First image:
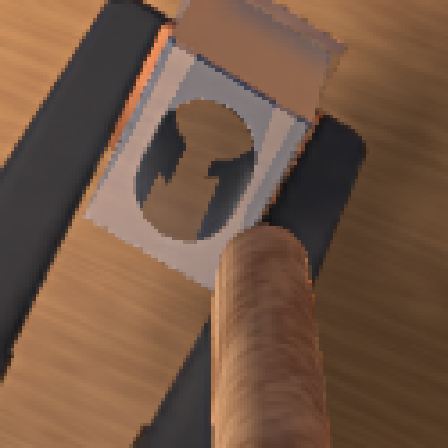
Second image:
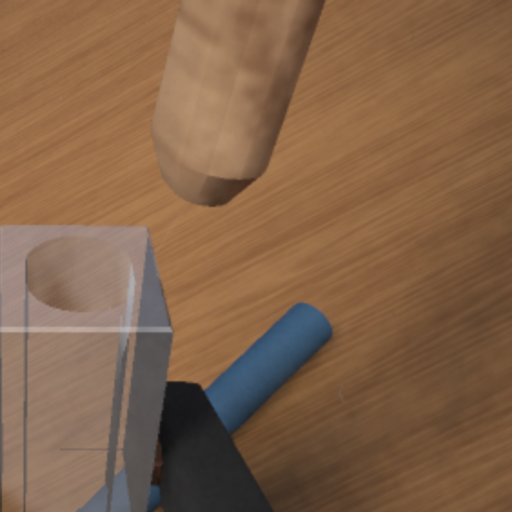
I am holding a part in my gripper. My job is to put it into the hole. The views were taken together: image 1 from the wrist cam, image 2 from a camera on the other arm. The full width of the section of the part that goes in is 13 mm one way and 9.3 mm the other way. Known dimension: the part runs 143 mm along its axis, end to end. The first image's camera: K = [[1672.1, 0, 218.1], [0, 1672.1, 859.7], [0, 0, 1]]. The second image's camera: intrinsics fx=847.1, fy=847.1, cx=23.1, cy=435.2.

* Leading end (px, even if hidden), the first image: (258, 272)
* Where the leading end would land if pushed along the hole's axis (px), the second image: (180, 284)
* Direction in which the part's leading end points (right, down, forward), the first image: [-0.01, -0.65, 0.76]
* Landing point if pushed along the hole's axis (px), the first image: (267, 242)

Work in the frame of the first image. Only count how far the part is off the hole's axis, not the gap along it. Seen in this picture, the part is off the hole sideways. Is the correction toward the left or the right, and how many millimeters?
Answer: Toward the left, 9.9 mm
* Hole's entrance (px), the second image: (79, 271)

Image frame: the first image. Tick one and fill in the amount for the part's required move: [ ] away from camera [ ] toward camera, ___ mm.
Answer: Toward camera, 4.0 mm

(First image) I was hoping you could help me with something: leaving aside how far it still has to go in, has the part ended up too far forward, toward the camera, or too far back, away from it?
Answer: back

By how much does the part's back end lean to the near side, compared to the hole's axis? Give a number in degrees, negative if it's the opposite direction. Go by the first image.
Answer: -1
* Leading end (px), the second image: (195, 186)

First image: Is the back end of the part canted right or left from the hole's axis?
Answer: Right

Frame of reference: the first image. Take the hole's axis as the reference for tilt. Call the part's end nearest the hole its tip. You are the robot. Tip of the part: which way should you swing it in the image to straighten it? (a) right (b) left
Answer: a
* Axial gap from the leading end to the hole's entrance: 10.9 mm

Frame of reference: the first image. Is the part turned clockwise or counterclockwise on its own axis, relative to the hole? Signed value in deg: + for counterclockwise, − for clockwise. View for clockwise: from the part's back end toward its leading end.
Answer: +17

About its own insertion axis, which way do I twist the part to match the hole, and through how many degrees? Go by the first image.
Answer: Clockwise, through 17 degrees.
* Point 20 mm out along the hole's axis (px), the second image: (90, 78)
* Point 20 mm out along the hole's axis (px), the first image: (171, 225)
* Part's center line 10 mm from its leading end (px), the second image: (226, 80)
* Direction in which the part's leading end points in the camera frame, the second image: [-0.14, 0.73, 0.67]
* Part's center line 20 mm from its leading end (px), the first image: (263, 351)
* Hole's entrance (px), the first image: (194, 172)

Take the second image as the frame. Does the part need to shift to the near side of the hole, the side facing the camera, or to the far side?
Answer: far

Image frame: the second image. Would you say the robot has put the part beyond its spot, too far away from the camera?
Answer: No
